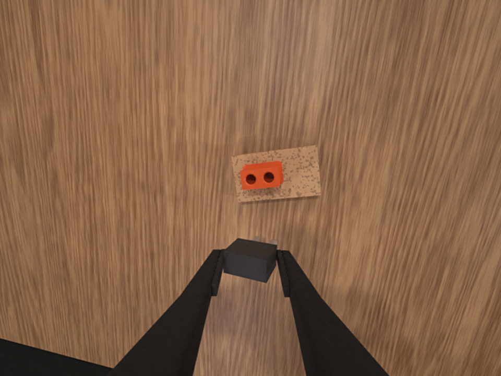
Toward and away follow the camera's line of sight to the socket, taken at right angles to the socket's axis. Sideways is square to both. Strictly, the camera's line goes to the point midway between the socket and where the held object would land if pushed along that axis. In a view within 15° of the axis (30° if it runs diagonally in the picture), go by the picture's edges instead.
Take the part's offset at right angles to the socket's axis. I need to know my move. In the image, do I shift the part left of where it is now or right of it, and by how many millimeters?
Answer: Left of it, 19.1 mm

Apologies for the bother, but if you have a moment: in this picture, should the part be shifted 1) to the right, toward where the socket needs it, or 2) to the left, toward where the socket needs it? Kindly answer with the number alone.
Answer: 2

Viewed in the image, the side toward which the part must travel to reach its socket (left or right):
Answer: Left

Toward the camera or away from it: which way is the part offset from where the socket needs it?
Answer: Away

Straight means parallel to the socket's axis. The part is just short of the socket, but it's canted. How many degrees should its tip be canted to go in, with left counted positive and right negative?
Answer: +11°

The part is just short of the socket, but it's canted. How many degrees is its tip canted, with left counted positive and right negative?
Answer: -11°

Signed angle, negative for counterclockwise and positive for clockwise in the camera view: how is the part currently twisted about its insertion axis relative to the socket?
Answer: 8°

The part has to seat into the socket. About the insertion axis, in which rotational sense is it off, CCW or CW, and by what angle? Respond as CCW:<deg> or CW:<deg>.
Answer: CW:8

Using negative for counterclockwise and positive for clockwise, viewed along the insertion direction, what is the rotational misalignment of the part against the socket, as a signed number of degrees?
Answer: +8°
